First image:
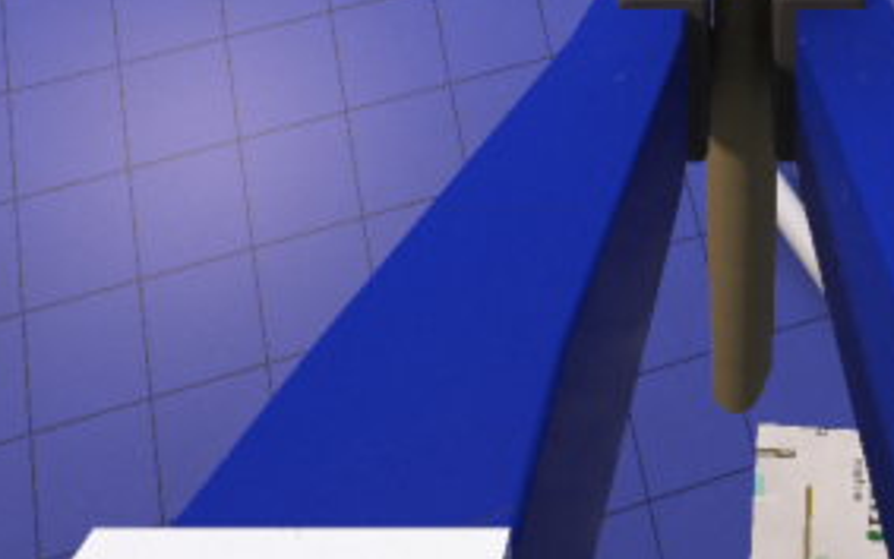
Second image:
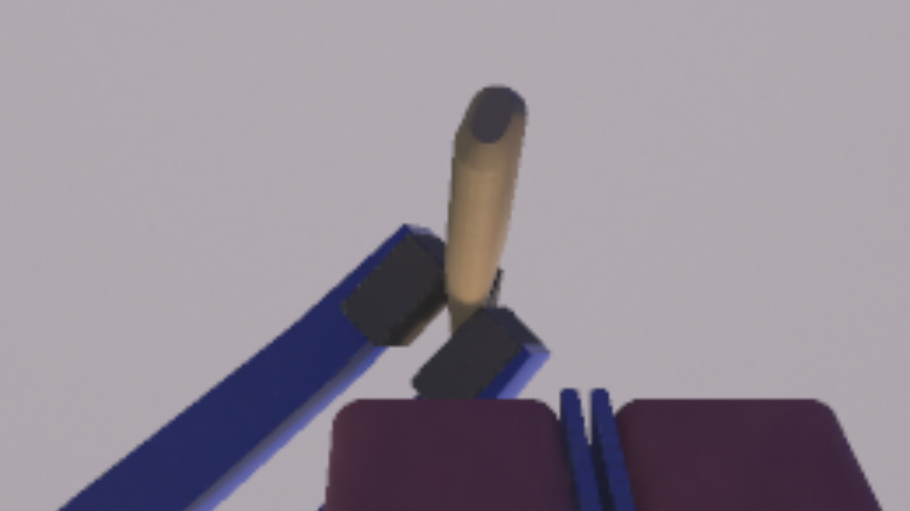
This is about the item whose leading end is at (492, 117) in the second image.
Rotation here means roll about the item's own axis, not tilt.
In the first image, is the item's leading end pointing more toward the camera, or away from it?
away
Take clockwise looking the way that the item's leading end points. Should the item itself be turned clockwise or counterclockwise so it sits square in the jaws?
counterclockwise
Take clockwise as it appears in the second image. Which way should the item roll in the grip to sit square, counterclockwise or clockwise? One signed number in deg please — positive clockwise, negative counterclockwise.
23
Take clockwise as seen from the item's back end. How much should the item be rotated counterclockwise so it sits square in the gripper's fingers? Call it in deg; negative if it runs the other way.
23
